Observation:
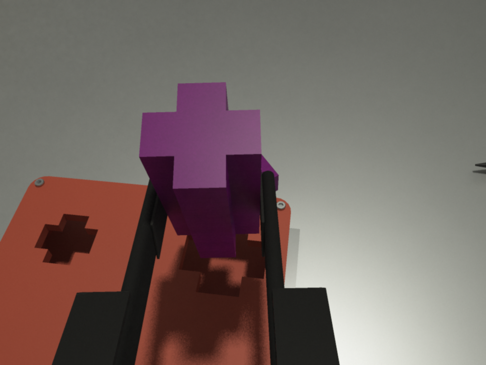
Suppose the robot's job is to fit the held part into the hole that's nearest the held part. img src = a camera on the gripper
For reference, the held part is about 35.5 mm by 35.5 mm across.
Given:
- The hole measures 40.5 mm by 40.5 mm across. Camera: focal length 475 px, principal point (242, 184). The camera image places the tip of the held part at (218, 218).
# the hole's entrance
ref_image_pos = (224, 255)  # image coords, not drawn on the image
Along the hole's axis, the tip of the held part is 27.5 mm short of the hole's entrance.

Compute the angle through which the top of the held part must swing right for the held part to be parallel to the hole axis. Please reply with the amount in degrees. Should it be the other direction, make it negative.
1.6
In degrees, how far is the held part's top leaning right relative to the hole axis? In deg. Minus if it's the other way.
-1.6
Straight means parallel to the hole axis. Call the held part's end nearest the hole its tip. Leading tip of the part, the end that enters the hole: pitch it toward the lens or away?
Toward the lens
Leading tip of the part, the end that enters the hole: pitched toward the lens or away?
Away
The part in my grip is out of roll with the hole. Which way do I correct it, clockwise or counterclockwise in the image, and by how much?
Clockwise, by 8.3°.
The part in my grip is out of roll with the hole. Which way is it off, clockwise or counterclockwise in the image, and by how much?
Counterclockwise, by 8.3°.
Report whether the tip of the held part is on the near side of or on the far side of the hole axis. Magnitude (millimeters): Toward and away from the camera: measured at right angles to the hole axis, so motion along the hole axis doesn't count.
far side, 3.4 mm
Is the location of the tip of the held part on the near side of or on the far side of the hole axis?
far side
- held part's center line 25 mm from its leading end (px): (213, 196)
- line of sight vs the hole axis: 29.3°
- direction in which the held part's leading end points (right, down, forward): [0.02, 0.40, 0.92]
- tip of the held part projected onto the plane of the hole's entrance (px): (222, 249)
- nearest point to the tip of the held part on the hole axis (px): (220, 224)
